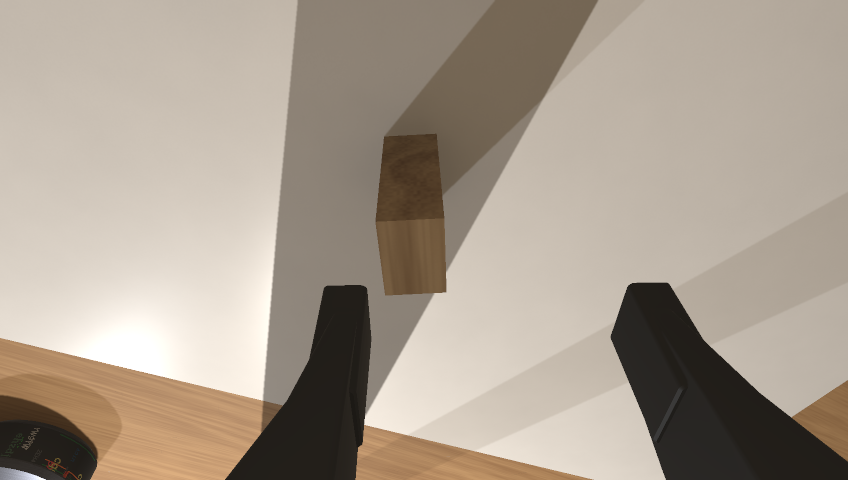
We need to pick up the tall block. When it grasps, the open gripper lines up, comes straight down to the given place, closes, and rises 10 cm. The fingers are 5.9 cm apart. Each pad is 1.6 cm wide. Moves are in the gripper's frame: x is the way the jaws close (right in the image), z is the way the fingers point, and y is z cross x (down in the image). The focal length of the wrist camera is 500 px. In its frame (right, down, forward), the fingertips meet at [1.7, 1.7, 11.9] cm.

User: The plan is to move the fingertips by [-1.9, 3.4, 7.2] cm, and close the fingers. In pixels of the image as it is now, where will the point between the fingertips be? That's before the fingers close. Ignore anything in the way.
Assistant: [413, 243]

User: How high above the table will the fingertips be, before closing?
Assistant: 6.1 cm

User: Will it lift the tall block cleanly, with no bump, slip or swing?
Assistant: Yes
